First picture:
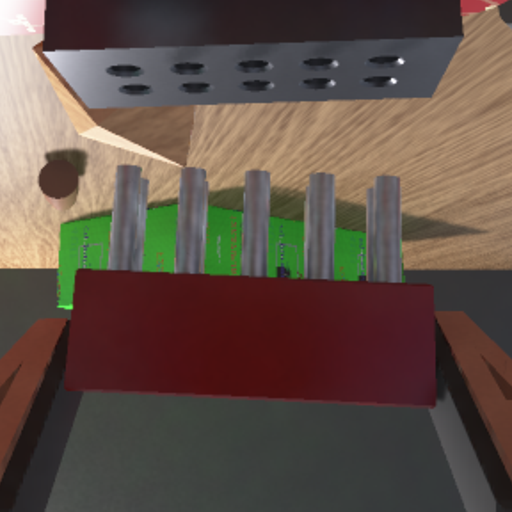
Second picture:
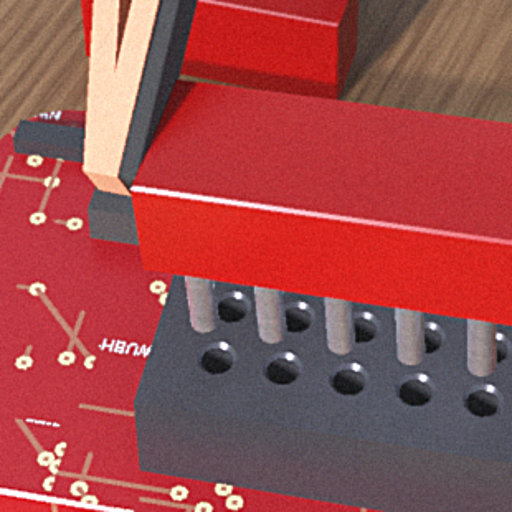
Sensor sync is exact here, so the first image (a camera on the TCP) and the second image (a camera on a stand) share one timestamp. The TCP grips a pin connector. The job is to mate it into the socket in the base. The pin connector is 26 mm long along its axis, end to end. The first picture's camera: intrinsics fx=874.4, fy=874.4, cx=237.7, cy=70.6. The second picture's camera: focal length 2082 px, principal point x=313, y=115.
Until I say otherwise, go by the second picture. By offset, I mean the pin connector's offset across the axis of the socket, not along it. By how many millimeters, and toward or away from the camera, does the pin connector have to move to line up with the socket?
4.4 mm away from the camera.
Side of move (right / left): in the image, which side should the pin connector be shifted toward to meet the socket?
Right
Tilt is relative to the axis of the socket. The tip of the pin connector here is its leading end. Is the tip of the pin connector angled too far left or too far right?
Too far right
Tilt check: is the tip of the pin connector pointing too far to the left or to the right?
right
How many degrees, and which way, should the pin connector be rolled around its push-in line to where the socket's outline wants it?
3° counterclockwise.
